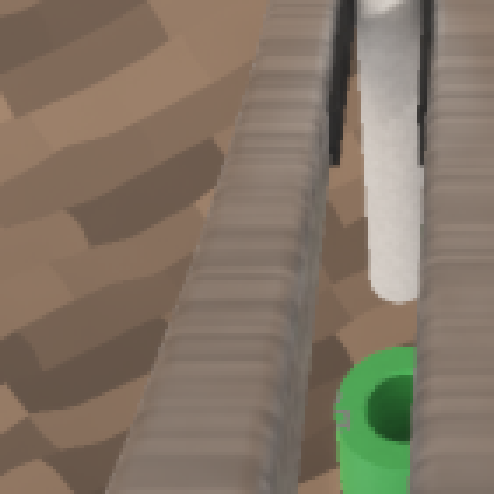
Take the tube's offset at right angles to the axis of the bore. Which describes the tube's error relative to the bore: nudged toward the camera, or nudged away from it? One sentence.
It's nudged away from the camera.

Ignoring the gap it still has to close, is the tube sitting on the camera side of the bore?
No

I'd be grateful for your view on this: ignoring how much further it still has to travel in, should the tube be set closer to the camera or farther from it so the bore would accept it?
closer
